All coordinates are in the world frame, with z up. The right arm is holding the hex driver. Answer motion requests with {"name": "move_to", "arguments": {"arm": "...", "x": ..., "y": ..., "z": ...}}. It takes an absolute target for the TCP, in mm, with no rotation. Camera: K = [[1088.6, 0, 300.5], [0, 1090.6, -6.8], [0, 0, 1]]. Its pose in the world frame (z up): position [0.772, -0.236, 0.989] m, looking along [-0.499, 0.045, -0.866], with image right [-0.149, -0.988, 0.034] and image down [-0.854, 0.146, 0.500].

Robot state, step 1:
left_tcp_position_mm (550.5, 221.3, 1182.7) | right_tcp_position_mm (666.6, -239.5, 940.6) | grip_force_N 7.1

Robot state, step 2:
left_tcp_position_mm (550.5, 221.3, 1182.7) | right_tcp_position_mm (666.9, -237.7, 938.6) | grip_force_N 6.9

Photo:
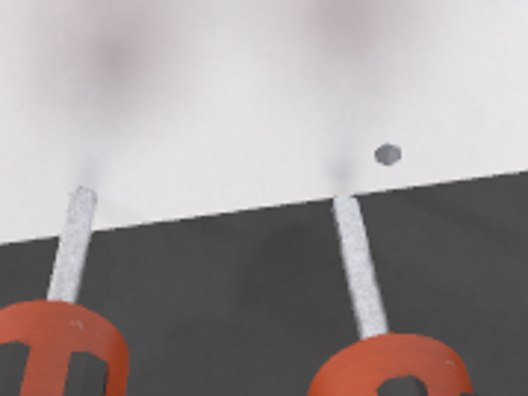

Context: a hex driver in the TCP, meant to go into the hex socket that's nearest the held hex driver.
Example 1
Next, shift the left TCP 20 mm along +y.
{"name": "move_to", "arguments": {"arm": "left", "x": 550.5, "y": 241.3, "z": 1182.7}}

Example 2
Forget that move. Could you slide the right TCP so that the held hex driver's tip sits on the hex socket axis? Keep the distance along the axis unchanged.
{"name": "move_to", "arguments": {"arm": "right", "x": 672.3, "y": -245.0, "z": 938.6}}

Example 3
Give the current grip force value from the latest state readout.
6.9 N
